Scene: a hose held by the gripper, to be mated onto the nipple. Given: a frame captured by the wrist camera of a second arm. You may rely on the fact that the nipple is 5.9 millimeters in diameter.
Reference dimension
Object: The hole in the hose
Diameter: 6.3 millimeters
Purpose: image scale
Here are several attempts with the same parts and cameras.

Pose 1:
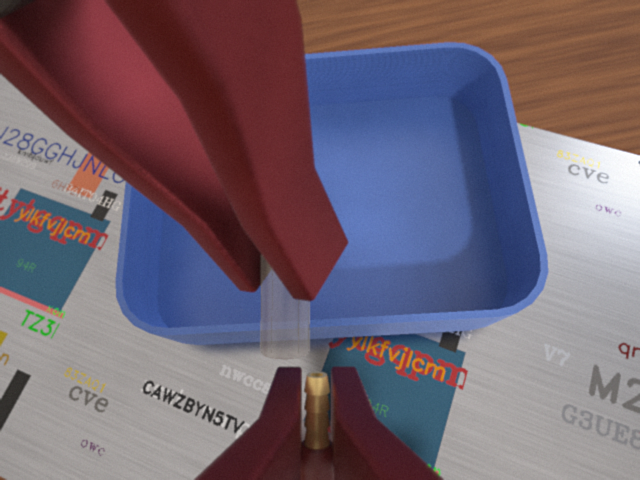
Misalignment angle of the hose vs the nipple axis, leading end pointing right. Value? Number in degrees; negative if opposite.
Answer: -1
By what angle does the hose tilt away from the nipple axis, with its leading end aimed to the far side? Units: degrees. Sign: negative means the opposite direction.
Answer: 1
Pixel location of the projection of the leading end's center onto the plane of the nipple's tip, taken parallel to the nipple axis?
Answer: [284, 371]

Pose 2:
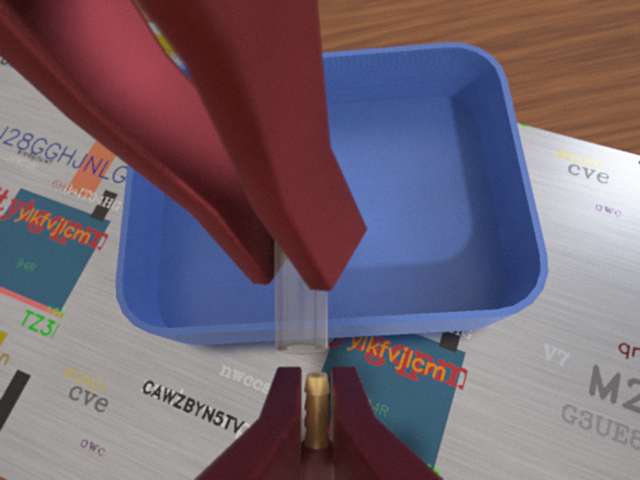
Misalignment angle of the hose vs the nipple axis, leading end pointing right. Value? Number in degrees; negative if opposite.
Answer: 0
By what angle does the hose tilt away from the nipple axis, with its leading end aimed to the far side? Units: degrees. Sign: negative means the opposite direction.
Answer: 0
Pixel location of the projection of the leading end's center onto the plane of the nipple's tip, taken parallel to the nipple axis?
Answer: [301, 380]

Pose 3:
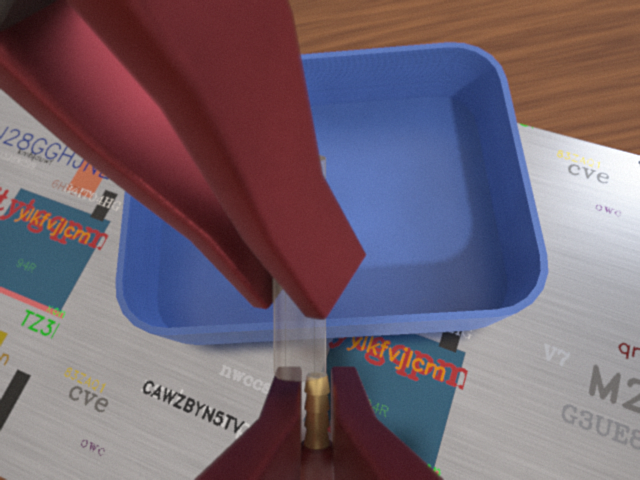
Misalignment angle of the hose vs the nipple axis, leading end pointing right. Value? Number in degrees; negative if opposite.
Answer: 0
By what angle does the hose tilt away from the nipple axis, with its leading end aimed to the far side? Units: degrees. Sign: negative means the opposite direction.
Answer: 0
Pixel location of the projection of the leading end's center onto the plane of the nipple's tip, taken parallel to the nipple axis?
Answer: [299, 381]

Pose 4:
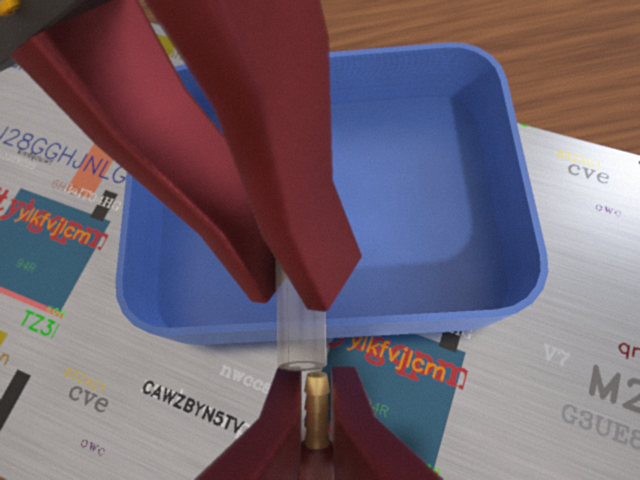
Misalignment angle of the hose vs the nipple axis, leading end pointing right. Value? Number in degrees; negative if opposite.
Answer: 1
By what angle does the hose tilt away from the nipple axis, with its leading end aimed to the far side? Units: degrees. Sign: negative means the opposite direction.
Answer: -4
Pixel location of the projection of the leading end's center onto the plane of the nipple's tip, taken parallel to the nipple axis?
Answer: [302, 372]

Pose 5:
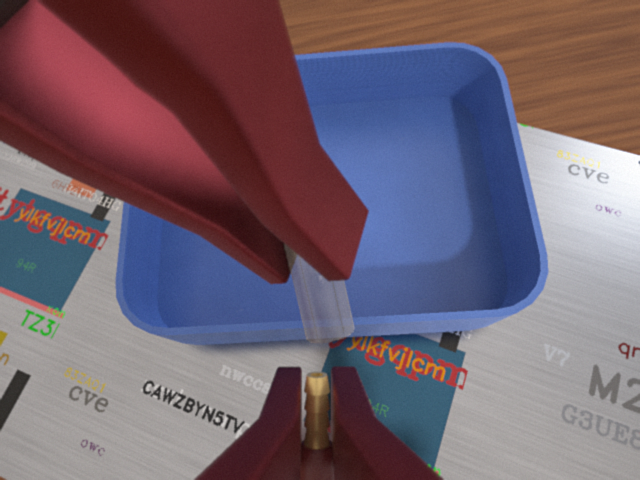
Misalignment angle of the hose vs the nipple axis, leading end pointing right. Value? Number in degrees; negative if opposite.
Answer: 12
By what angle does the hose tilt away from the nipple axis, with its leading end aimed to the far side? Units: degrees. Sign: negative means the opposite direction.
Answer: 6
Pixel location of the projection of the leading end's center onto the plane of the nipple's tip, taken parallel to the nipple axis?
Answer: [330, 372]
